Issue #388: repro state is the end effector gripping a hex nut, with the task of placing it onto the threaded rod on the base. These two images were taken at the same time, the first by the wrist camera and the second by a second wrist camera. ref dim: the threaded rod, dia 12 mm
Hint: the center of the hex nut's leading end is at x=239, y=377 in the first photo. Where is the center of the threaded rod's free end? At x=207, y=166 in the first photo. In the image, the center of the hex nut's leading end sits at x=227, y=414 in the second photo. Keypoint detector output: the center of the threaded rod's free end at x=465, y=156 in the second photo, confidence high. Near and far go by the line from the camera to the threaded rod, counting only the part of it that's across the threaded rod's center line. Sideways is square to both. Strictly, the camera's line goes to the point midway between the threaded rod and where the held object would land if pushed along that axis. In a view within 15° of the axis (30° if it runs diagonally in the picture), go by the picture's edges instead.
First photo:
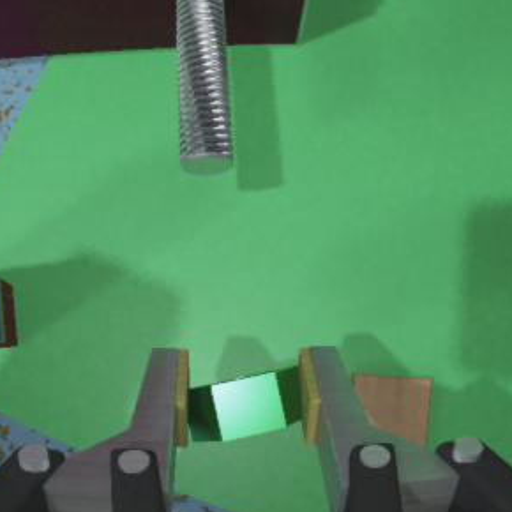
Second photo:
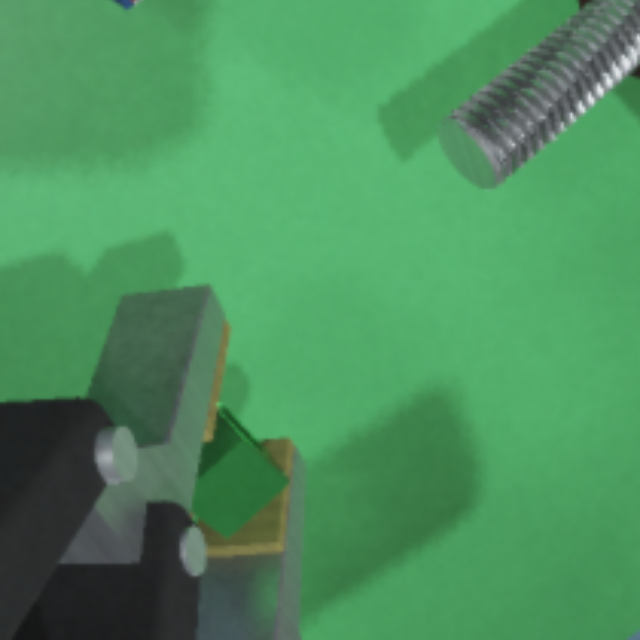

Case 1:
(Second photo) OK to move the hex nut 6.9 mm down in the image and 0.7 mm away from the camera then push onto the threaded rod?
No. That move goes the wrong way. Swing the hex nut's tail end 5 degrees up in the image and 9 degrees towards the camera, pivoting on its leading end. Shift the hex nut 6.9 mm up in the image and 0.7 mm away from the camera. Then slide it straight on.
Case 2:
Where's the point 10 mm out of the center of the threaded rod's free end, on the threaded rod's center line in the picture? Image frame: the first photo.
x=209, y=211
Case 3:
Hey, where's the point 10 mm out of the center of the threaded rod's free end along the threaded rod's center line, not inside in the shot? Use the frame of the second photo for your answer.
x=409, y=201
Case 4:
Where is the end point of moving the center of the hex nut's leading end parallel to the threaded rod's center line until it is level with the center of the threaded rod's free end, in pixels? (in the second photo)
x=501, y=195
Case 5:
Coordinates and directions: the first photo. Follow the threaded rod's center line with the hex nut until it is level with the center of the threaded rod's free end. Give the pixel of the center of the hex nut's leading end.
x=228, y=156
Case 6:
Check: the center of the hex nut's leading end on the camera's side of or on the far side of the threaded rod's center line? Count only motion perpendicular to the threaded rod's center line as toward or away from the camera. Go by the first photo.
Camera's side
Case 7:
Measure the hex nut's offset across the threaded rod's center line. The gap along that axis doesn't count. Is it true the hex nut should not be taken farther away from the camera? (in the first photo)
No
